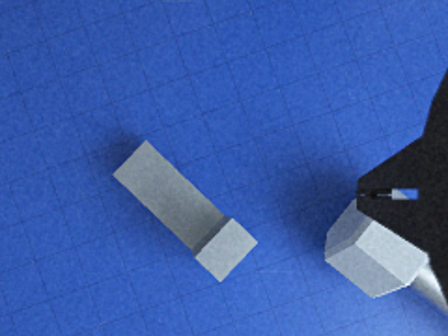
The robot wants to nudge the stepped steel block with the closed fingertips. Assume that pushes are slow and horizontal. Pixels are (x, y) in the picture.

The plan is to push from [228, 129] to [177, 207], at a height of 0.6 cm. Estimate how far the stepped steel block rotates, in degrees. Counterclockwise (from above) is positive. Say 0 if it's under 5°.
31
